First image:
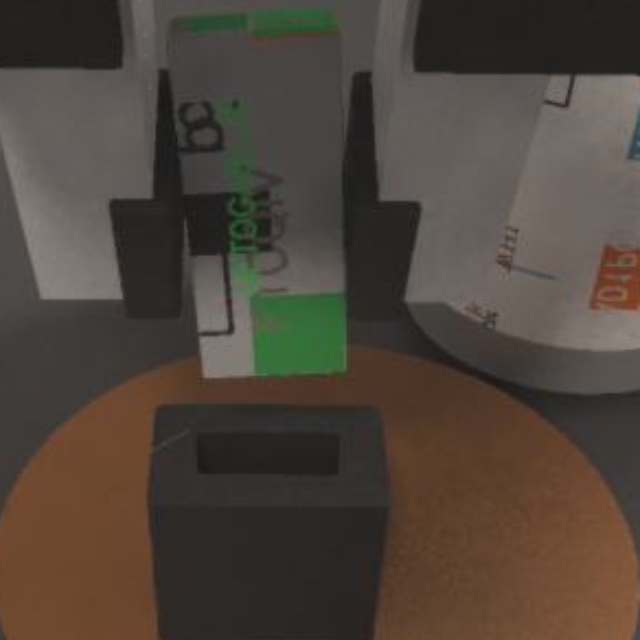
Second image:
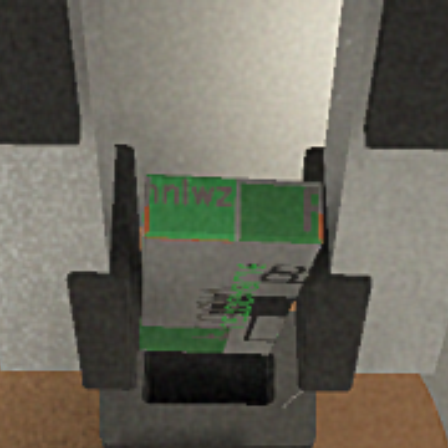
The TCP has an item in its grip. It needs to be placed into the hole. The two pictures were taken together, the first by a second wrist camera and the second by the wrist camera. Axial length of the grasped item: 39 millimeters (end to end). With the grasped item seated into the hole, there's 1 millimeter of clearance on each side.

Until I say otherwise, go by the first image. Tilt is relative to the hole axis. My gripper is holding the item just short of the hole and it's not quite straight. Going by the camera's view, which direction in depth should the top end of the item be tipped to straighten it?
Toward the camera
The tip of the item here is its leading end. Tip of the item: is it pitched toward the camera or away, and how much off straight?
Toward, 5°
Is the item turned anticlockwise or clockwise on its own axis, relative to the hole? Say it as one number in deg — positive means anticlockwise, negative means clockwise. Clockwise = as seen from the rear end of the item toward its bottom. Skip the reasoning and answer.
0
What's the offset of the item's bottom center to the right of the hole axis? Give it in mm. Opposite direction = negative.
+1
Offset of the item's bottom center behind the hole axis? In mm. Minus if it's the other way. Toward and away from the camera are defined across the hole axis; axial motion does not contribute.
-1
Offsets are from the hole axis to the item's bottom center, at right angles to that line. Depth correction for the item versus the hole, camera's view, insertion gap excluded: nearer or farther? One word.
farther
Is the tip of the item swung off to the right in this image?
Yes.
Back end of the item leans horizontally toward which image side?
Left
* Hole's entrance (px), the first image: (268, 453)
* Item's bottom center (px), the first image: (275, 363)
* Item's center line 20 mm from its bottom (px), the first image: (264, 205)
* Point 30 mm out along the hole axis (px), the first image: (272, 249)
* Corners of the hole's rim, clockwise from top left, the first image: (196, 432), (339, 433), (343, 474), (194, 473)
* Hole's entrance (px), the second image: (208, 377)
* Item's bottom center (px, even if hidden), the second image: (204, 329)
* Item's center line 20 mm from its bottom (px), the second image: (217, 276)
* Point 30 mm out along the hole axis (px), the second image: (209, 288)
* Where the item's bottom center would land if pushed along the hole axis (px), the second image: (204, 370)
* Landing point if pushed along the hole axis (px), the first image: (272, 458)
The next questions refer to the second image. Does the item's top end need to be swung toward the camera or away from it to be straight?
The top end needs to be swung away from the camera.
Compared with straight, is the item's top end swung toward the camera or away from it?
The top end is swung toward the camera.
